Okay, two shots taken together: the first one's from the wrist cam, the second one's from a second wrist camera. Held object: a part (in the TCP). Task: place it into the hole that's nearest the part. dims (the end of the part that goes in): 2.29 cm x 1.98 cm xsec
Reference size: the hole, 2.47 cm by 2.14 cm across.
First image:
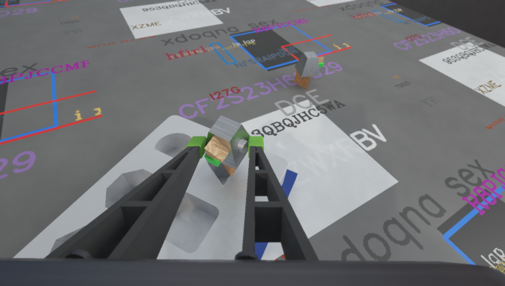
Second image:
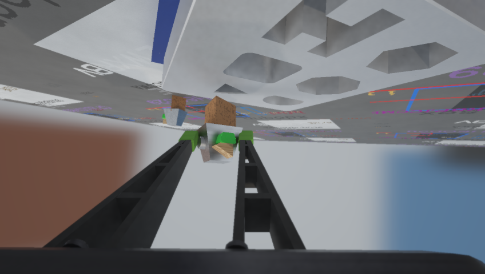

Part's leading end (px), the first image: [231, 161]
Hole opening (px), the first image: [223, 169]
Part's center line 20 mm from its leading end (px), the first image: [228, 147]
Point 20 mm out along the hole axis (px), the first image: [222, 152]
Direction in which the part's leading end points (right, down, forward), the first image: [0.02, 0.54, 0.84]
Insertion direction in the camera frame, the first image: [-0.05, 0.66, 0.75]
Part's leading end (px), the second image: [219, 102]
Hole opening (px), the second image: [229, 90]
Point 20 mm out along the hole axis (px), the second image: [227, 118]
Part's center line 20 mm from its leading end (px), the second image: [218, 129]
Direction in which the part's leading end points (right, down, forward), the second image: [0.00, -0.97, 0.23]
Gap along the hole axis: 9.0 mm
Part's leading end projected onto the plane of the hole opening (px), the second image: [220, 90]
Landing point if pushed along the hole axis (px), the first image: [231, 168]

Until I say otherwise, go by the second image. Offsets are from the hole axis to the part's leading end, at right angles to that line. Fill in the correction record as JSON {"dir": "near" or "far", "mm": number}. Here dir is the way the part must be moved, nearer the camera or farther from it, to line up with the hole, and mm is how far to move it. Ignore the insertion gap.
{"dir": "near", "mm": 1.6}

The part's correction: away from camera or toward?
Toward the camera.

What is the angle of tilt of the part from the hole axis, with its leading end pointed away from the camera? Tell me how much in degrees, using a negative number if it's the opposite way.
9

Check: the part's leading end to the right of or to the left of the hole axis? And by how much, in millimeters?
6.4 mm left

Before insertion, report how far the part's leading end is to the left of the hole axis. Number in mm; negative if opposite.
6.4

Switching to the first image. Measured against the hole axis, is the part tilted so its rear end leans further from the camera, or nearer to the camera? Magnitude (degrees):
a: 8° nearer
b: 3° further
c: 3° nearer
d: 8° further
a
